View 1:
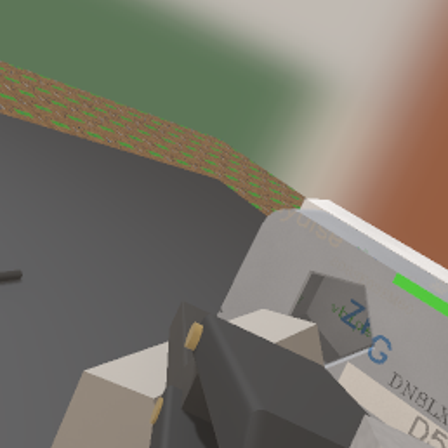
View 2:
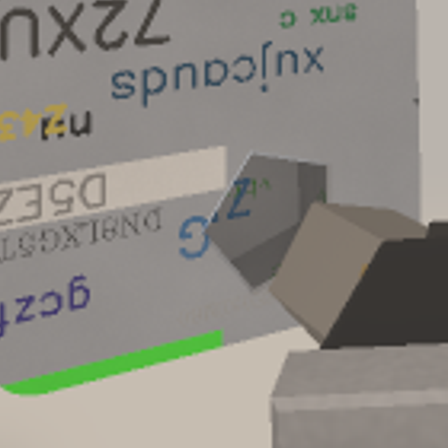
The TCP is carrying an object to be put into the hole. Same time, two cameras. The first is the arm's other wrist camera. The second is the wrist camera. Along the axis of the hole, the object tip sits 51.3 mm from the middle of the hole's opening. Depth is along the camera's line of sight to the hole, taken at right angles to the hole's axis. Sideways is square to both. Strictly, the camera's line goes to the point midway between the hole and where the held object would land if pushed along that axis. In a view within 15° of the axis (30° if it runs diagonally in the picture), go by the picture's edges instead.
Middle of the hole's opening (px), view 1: [330, 318]
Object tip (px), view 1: [284, 357]
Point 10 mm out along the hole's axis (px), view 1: [322, 321]
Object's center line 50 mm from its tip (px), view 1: [207, 397]
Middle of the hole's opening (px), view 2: [274, 217]
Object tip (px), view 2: [340, 269]
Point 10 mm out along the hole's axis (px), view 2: [288, 229]
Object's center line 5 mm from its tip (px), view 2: [350, 275]
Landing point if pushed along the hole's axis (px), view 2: [261, 201]
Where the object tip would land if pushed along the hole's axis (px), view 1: [332, 334]
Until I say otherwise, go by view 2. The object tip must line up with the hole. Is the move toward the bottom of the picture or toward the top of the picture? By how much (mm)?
Down, 5 mm
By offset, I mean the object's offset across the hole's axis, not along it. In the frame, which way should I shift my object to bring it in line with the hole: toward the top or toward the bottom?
bottom
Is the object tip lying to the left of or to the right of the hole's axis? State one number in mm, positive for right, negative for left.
-3
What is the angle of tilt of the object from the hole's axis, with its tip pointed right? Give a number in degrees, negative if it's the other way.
-1
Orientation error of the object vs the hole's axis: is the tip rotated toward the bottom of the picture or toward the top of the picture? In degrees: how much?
Down, 3 degrees
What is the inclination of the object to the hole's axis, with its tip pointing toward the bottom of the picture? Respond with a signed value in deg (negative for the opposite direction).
3
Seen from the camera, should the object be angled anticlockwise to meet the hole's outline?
No
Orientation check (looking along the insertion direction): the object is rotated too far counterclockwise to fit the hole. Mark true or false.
True
